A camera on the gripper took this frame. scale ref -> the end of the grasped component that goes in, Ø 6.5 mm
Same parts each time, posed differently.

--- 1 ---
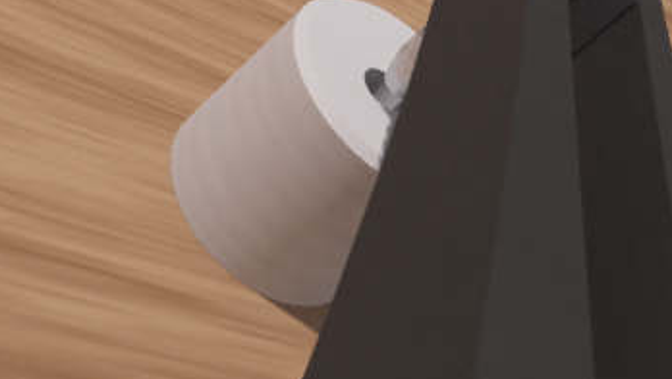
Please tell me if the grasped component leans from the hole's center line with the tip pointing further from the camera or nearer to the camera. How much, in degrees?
0 deg

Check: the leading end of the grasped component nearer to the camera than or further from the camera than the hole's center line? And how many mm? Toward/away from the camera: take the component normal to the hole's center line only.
nearer, 2.0 mm

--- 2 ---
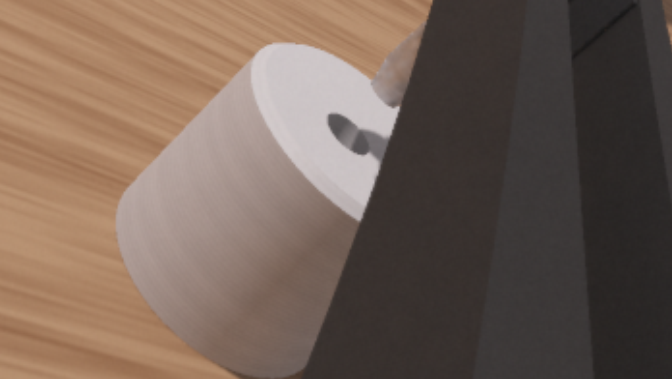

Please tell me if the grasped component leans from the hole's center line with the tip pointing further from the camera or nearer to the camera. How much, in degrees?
nearer, 5 deg

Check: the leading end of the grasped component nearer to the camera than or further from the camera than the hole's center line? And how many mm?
further, 1.6 mm

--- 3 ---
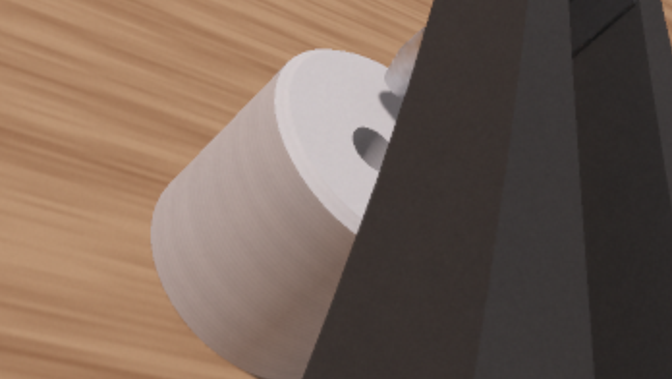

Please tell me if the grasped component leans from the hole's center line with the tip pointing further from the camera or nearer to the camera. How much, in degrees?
nearer, 1 deg

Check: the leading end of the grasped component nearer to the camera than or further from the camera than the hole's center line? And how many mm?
further, 9.8 mm

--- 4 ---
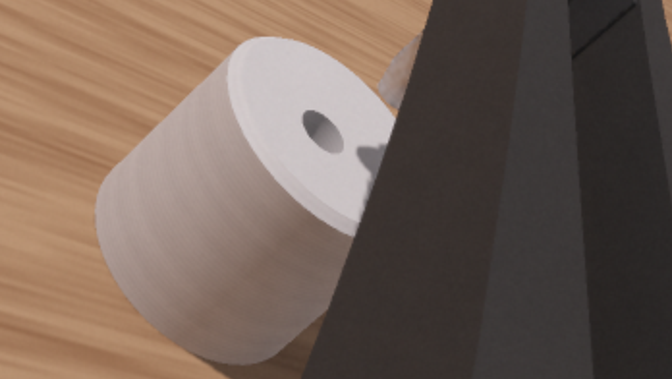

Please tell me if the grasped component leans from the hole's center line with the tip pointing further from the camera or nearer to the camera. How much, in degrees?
nearer, 5 deg

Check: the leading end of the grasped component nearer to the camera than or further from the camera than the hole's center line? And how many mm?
further, 2.1 mm

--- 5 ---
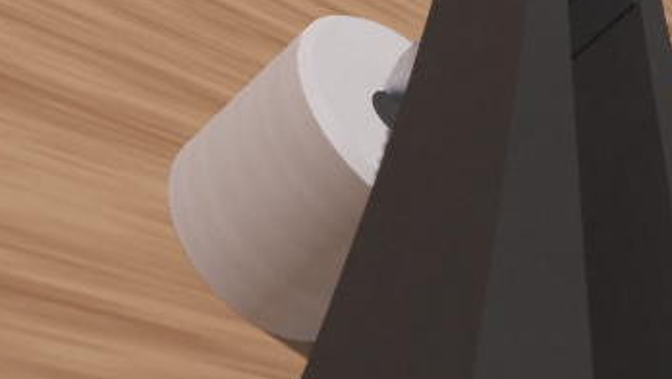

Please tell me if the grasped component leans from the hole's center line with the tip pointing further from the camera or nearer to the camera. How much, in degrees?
nearer, 3 deg

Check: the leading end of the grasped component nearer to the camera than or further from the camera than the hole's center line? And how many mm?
further, 3.6 mm

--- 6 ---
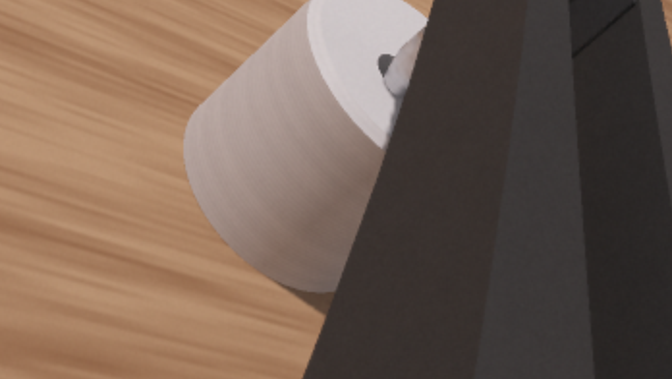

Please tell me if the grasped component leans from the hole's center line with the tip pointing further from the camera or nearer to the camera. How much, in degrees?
0 deg

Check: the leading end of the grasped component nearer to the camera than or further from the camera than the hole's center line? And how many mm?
nearer, 2.6 mm
